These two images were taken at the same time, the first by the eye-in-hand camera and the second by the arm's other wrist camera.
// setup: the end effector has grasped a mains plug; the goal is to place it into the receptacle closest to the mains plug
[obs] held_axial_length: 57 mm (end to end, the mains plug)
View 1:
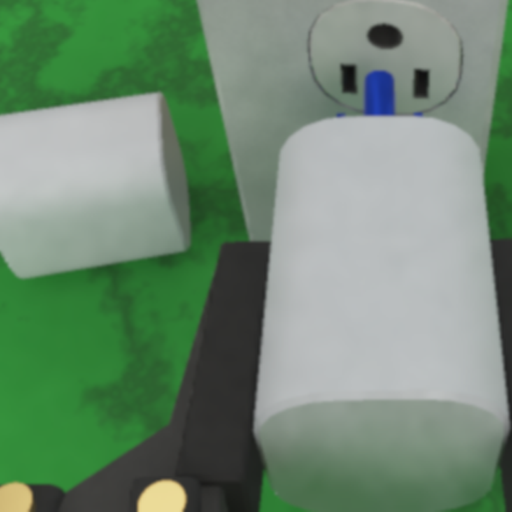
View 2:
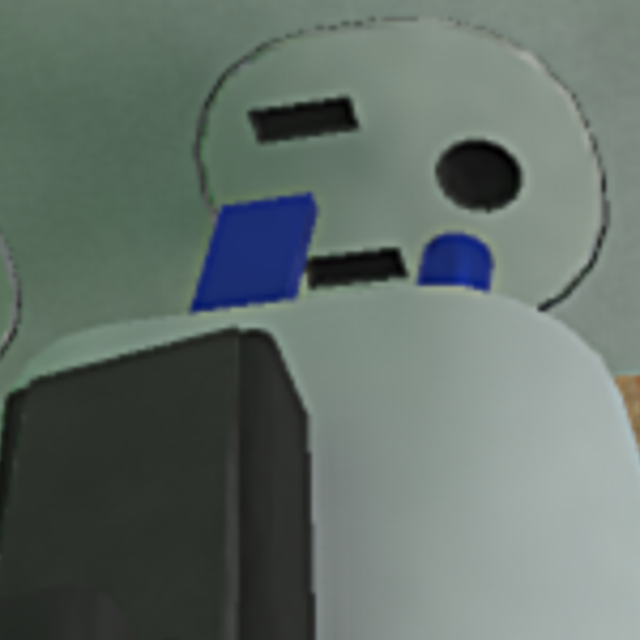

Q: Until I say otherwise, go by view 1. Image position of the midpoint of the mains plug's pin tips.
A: [379, 103]
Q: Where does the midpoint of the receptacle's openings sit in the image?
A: [385, 61]
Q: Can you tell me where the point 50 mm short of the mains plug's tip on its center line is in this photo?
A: [381, 405]
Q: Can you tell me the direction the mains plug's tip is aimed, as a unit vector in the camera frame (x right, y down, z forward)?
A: [-0.02, -0.73, 0.68]
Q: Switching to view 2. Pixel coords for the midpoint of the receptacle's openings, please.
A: [398, 186]
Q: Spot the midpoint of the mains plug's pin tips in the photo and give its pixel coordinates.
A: [373, 266]
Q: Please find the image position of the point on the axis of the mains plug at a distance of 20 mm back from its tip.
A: [326, 489]
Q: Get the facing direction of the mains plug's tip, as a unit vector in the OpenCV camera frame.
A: [0.16, -0.62, 0.76]
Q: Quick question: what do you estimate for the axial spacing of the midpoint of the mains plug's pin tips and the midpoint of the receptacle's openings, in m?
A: 0.0096 m
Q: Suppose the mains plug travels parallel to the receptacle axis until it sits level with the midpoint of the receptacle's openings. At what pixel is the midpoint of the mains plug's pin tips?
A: [398, 186]
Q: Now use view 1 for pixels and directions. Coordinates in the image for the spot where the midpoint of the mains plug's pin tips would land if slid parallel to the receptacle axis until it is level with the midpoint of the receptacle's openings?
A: [385, 61]
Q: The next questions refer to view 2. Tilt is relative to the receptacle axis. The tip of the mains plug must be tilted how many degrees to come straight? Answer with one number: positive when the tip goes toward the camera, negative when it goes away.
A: -4°
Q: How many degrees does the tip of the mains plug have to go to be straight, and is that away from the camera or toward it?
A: 4°, away from the camera
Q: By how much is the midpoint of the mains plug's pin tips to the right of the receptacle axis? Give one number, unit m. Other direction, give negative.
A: 0.0000
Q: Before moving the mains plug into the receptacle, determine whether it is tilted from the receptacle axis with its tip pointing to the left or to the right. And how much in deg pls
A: left, 4°
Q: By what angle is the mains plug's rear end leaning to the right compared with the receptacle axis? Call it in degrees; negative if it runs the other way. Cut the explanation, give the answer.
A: 4
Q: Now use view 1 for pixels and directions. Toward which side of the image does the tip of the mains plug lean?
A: Left
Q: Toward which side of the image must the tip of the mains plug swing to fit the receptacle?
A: Right
